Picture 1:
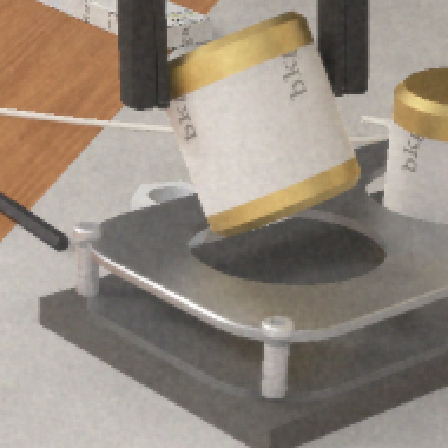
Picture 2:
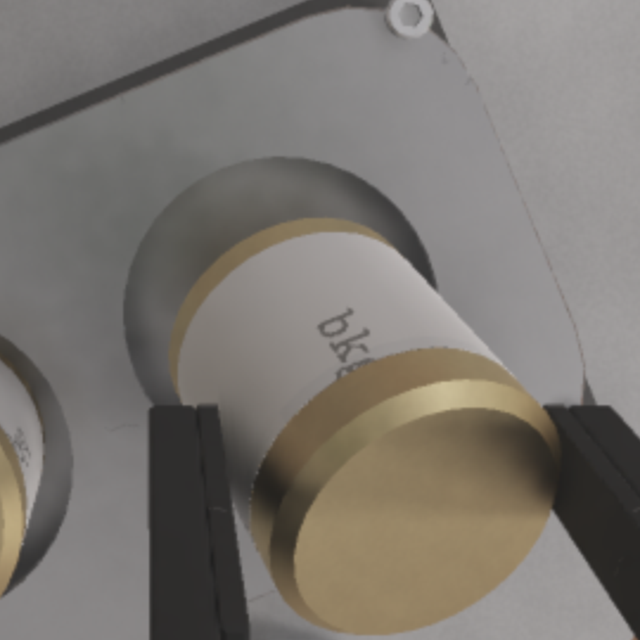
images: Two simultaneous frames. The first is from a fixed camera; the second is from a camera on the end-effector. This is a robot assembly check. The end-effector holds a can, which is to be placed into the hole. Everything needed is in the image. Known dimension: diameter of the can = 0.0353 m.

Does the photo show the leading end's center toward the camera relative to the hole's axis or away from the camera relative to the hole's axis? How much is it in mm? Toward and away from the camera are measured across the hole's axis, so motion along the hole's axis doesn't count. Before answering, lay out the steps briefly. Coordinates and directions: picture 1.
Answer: Leading end at (289, 210), hole at (287, 244)
Gap along the axis ≈ 7.9 mm
Pushed straight in, it lands at (287, 243)
Its miss has a component of 0.1 px away from the camera
Scale that way ≈ 1.72 px/mm
Offset = 0.1 / 1.72 = 0.1 mm
So: Away, 0.1 mm

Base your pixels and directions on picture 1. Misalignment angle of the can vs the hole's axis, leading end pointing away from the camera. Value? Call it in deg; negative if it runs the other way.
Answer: -17

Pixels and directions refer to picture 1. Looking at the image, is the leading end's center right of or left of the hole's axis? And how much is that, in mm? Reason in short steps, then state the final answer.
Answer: Leading end at (289, 210), hole at (287, 244)
Gap along the axis ≈ 7.9 mm
Pushed straight in, it lands at (287, 243)
Its miss has a component of 0.0 px left
Scale that way ≈ 4.46 px/mm
Offset = 0.0 / 4.46 = 0.0 mm
So: 0.0 mm
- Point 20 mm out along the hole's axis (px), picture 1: (292, 157)
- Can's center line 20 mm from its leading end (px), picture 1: (257, 124)
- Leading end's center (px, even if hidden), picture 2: (287, 324)
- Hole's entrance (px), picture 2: (281, 315)
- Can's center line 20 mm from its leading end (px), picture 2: (351, 415)
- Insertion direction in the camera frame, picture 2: [0.00, -0.02, 1.00]
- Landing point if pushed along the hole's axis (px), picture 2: (281, 315)
